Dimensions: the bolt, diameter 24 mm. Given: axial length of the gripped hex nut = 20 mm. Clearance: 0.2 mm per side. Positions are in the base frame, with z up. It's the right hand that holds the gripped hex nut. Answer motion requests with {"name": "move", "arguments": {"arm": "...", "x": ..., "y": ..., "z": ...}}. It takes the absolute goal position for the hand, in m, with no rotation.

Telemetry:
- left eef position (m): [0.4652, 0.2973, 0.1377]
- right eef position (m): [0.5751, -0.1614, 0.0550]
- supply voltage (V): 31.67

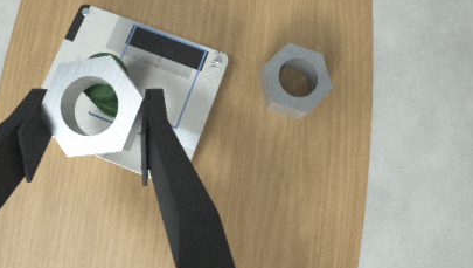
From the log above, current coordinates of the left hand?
[0.4652, 0.2973, 0.1377]

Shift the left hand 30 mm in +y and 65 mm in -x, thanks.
{"name": "move", "arguments": {"arm": "left", "x": 0.4002, "y": 0.3273, "z": 0.1377}}
